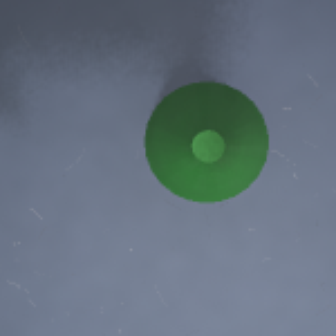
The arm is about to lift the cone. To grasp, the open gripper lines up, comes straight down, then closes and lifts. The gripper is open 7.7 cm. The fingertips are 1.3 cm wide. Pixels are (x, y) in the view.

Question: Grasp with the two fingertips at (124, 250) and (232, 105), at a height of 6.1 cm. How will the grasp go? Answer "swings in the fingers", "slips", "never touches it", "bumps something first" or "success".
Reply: success
